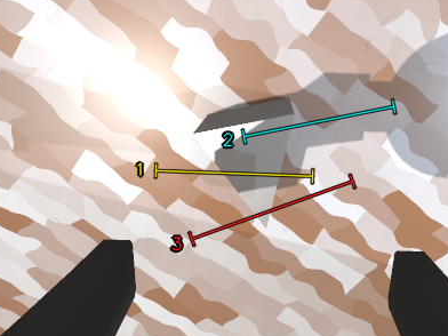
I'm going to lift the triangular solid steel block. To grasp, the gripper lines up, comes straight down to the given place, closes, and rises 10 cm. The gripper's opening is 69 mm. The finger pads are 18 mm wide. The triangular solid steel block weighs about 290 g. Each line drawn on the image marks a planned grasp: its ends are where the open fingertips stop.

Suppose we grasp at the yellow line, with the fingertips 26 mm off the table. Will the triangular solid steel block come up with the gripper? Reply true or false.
true
